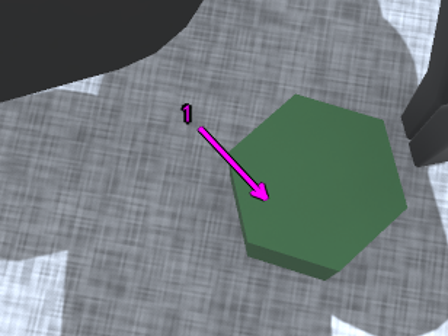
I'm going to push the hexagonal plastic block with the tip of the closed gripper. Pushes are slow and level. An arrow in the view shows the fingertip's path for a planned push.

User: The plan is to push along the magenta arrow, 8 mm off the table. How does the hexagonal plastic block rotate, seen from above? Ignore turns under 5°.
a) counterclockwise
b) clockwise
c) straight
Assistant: a
